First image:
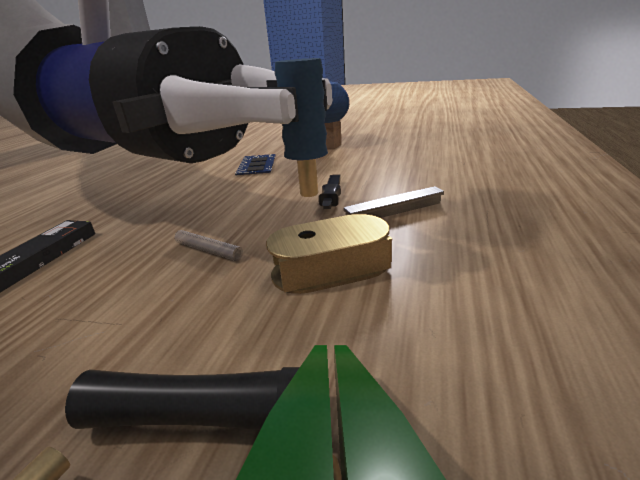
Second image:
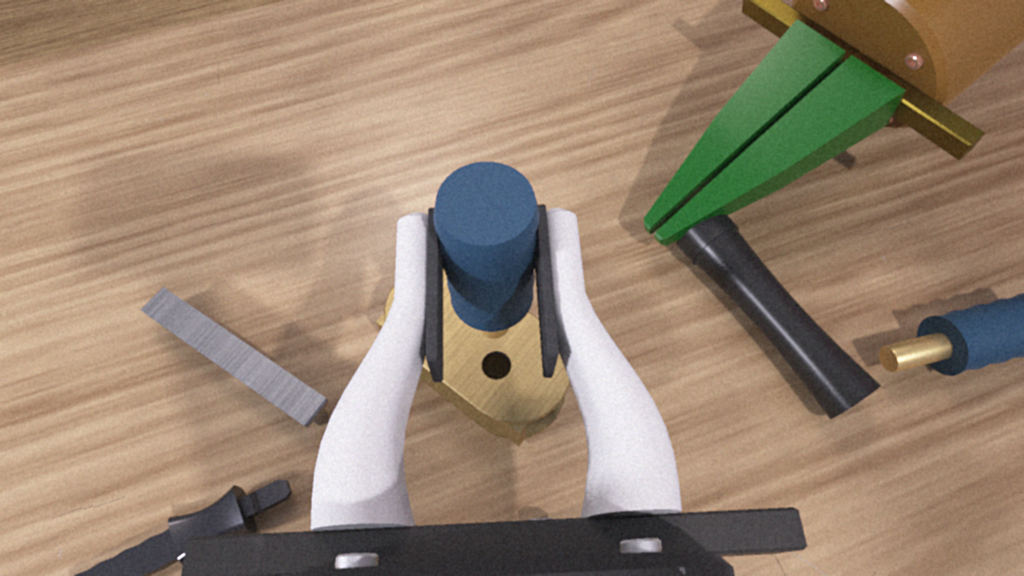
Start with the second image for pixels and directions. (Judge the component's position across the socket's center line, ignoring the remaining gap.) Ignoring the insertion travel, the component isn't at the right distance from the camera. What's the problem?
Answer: It's too far from the camera.
